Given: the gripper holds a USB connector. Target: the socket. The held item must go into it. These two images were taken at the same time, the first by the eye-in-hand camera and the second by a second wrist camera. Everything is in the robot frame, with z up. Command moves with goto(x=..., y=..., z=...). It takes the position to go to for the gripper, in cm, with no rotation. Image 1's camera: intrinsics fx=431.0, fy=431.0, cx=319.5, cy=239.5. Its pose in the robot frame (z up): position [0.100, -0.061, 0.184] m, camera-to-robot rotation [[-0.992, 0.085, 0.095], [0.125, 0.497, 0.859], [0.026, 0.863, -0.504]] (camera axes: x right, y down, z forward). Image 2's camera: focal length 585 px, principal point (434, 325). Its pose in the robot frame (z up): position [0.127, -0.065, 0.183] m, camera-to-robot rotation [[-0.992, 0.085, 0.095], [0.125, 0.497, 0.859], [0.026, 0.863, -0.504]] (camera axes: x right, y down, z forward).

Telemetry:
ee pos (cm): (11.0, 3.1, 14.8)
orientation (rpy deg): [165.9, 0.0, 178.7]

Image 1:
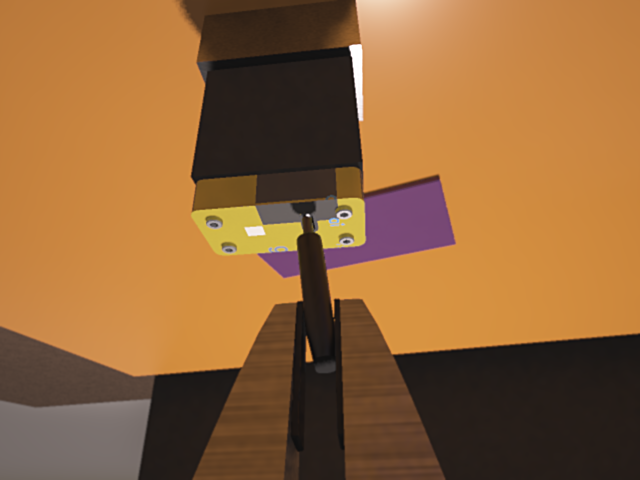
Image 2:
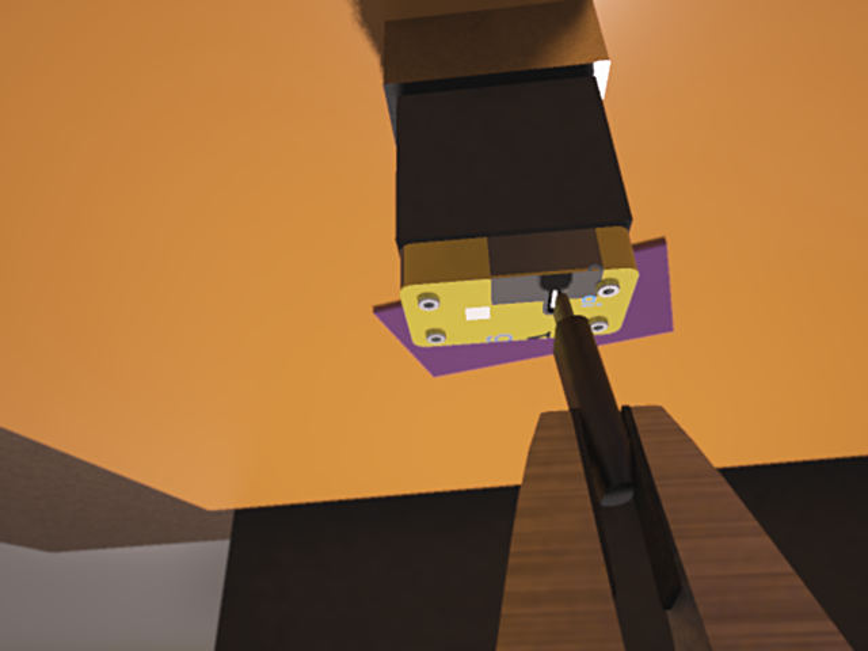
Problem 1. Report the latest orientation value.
[165.9, 0.0, 178.7]
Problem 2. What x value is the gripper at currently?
11.0
